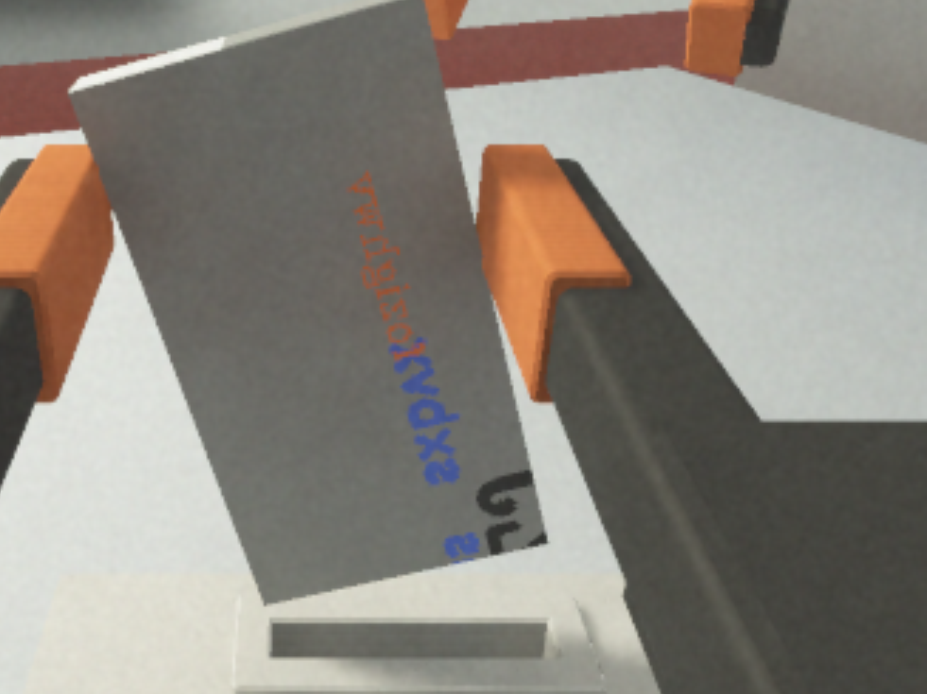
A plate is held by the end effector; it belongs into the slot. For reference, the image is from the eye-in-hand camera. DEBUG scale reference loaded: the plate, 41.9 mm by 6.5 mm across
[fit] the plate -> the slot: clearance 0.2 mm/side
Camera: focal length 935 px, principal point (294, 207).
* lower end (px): (402, 560)
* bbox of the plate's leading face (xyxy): [264, 514, 548, 606]
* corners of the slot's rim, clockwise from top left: (272, 619), (547, 619), (559, 656), (271, 656)
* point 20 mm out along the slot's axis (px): (419, 530)
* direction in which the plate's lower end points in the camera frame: [0.27, 0.89, 0.36]
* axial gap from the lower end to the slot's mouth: 12.8 mm
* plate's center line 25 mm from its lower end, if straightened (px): (409, 416)
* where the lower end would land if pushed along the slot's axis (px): (398, 626)
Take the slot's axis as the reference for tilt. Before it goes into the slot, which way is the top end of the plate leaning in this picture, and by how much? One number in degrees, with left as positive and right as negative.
16°
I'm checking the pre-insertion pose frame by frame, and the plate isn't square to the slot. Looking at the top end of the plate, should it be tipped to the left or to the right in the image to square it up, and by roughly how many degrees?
To the right, about 16°
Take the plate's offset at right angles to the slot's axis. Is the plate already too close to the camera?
No
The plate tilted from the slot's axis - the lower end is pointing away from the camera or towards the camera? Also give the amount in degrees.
3 deg away
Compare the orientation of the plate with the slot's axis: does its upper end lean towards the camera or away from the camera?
towards
